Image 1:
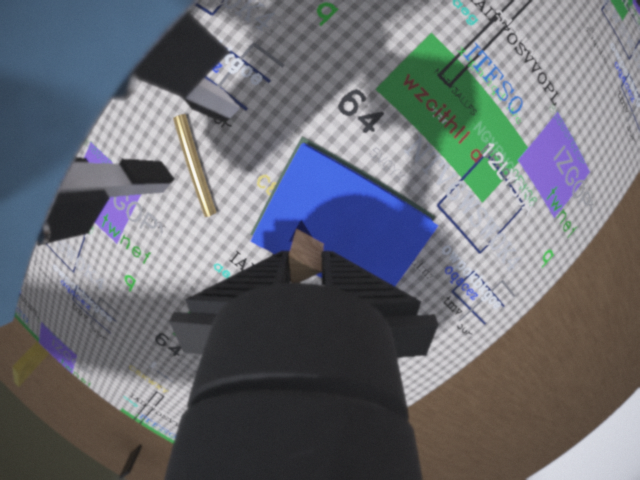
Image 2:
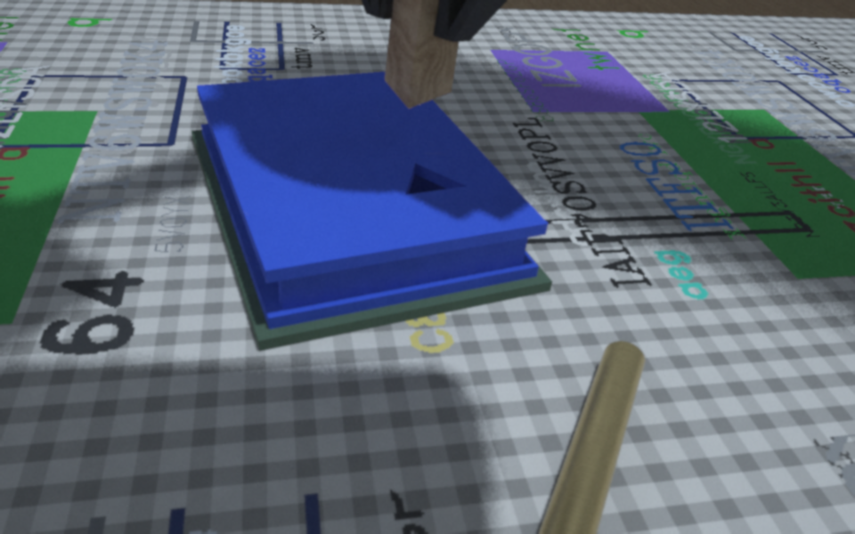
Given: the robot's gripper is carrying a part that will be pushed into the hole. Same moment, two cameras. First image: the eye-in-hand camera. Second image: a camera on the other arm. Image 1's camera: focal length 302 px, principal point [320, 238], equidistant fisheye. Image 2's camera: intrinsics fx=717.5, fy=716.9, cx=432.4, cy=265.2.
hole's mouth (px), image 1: [301, 234]
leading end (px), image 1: [305, 243]
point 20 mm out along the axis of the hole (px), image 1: [299, 247]
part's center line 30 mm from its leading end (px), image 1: [300, 271]
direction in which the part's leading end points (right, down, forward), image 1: [0.04, -0.40, 0.92]
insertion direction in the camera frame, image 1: [0.01, -0.36, 0.93]
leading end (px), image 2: [414, 94]
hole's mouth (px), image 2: [429, 181]
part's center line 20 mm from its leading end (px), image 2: [425, 8]
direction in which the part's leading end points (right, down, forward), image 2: [-0.13, 0.81, 0.57]
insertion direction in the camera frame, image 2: [-0.09, 0.80, 0.59]
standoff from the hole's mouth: 23 mm
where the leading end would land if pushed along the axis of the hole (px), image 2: [408, 180]
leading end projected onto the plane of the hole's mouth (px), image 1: [308, 228]

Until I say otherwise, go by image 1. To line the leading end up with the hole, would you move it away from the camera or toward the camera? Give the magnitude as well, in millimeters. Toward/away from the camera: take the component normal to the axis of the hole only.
away, 4 mm

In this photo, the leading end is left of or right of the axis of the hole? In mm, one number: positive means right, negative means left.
3

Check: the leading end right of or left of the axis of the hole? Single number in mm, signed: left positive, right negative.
-3

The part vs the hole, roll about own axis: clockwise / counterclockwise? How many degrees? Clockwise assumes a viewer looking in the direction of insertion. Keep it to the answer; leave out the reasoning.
counterclockwise, 29°

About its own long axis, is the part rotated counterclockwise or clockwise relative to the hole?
counterclockwise

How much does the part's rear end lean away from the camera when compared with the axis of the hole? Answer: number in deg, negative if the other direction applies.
3
